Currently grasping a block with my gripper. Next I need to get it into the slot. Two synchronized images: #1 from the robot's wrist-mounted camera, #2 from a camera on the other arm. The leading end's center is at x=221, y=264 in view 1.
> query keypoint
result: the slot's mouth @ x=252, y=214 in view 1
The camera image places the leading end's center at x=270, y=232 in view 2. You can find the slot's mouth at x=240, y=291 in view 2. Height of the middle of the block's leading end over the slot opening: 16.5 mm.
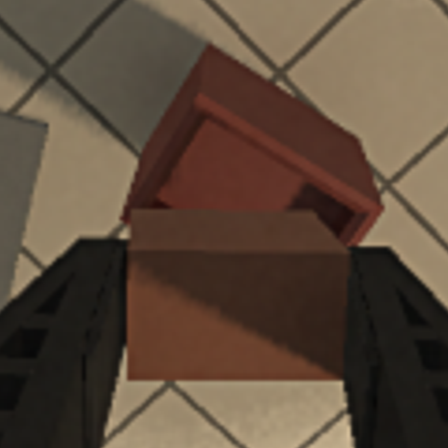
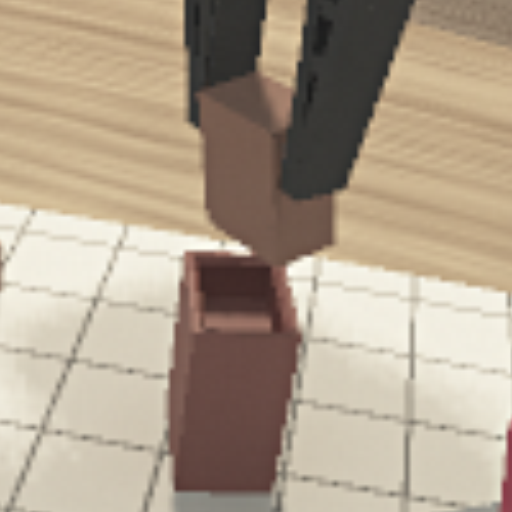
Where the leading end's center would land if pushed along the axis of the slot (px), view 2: x=259, y=298
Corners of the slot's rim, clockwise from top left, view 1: x=206, y=120, x=357, y=214, x=295, y=303, x=146, y=214
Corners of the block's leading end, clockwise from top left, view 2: x=206, y=221, x=263, y=198, x=335, y=244, x=277, y=269

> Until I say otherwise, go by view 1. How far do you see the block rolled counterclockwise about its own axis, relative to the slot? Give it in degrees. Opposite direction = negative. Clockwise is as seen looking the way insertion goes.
30
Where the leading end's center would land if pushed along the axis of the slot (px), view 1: x=223, y=226
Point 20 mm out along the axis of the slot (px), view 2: x=252, y=210
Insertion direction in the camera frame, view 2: [-0.11, 0.81, 0.58]

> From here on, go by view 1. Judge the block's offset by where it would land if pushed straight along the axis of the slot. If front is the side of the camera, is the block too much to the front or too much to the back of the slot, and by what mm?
Too much to the back, 2.0 mm.

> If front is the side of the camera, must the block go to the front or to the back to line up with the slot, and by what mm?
To the front, 2.0 mm.

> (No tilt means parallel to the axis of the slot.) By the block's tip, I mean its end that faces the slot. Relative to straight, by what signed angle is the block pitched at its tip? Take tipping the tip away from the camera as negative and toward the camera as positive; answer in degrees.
-9°

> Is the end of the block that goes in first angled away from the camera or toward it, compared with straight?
away
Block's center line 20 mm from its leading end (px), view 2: x=266, y=146
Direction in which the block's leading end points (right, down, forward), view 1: [-0.09, -0.22, 0.97]

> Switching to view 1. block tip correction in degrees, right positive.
4

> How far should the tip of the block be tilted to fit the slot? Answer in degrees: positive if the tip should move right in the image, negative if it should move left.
+4°
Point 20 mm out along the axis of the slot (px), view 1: x=252, y=260

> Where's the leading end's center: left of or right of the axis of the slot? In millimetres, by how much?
4.1 mm left
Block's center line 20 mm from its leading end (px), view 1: x=231, y=296
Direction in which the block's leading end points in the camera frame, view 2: [0.06, 0.80, 0.60]

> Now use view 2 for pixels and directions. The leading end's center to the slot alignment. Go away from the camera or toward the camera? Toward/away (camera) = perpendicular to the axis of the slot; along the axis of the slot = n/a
Away

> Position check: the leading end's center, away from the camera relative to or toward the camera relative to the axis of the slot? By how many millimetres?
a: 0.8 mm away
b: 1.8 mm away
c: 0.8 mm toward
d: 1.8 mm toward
d
